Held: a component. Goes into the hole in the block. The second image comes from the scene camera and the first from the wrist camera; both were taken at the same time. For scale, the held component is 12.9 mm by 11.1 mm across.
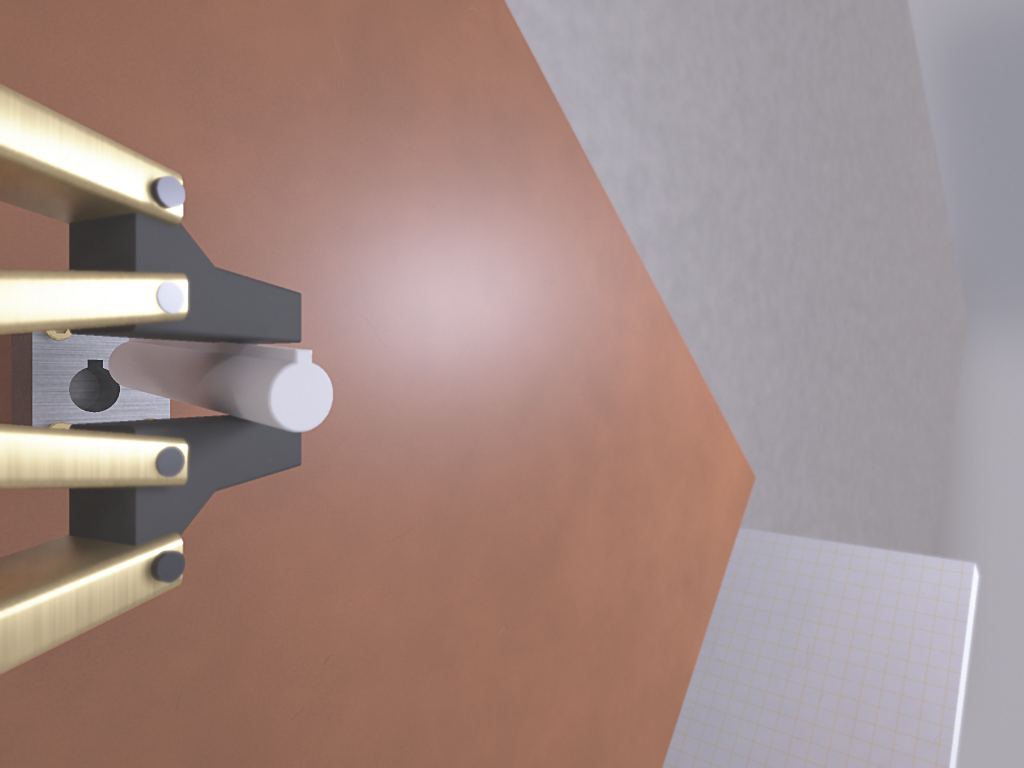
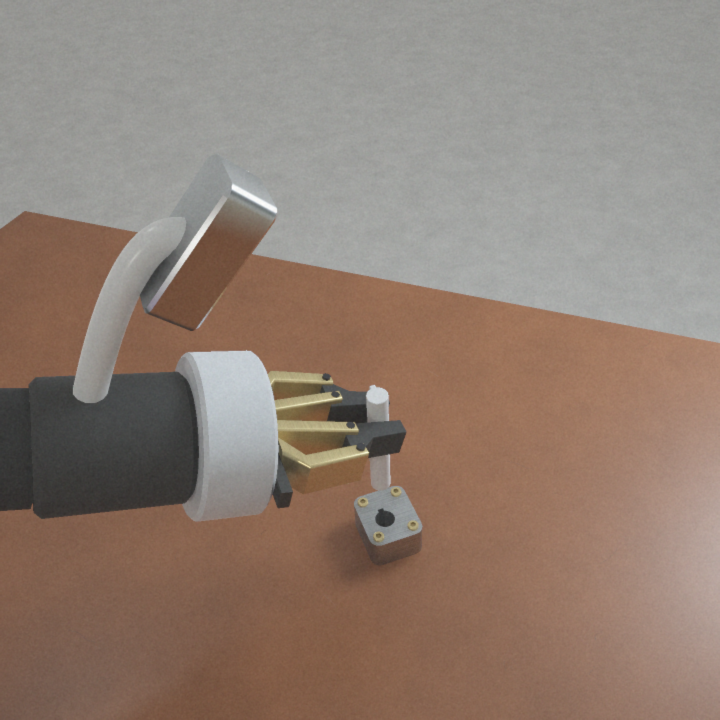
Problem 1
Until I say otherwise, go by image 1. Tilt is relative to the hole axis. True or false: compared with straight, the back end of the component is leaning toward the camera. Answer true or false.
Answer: true
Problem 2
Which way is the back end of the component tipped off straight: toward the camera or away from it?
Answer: The back end is tipped toward the camera.
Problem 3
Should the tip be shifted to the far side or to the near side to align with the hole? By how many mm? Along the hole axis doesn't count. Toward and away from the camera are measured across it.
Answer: near side, 0.3 mm
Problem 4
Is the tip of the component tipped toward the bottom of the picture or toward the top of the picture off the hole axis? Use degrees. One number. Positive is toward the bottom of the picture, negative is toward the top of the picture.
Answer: -5
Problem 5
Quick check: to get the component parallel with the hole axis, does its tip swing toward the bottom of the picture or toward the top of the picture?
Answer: down
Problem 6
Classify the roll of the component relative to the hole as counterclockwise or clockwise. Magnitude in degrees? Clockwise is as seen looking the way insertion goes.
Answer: 0 deg
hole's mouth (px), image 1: (95, 389)
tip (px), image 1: (134, 364)
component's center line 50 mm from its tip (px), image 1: (228, 382)
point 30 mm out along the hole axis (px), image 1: (139, 390)
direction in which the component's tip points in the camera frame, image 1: [-0.72, -0.08, 0.69]
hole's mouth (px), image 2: (385, 518)
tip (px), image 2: (380, 482)
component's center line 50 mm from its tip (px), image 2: (378, 428)
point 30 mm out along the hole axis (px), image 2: (383, 486)
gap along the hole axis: 26.0 mm
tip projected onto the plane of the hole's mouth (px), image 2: (381, 510)
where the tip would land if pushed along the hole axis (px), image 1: (96, 366)
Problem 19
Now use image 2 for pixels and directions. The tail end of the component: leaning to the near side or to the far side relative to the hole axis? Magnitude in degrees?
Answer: near side, 5 deg
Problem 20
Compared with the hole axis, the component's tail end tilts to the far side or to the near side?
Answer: near side
